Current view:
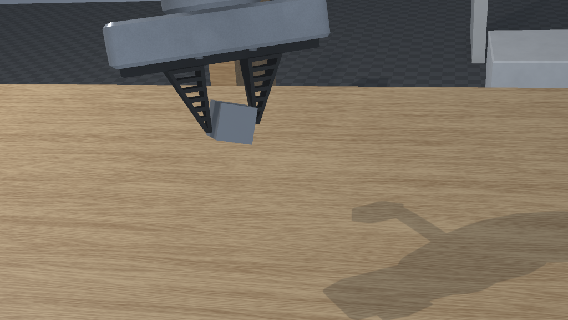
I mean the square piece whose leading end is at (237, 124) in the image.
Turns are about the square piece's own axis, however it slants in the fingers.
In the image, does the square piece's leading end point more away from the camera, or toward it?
Toward
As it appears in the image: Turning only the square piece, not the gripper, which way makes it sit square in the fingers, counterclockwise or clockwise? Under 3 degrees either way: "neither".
Counterclockwise
